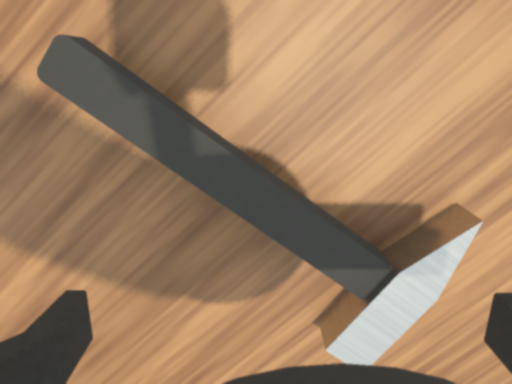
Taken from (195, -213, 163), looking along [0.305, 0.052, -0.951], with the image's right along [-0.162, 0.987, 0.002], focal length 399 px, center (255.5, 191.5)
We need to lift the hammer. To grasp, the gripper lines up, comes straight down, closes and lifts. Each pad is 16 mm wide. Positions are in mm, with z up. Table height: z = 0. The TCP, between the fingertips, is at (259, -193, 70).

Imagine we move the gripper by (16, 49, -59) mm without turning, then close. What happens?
It's held firmly, and lifts cleanly.

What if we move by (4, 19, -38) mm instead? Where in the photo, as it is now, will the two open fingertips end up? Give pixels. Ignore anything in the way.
(181, 269) and (476, 271)

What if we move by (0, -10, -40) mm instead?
(105, 246) and (401, 247)
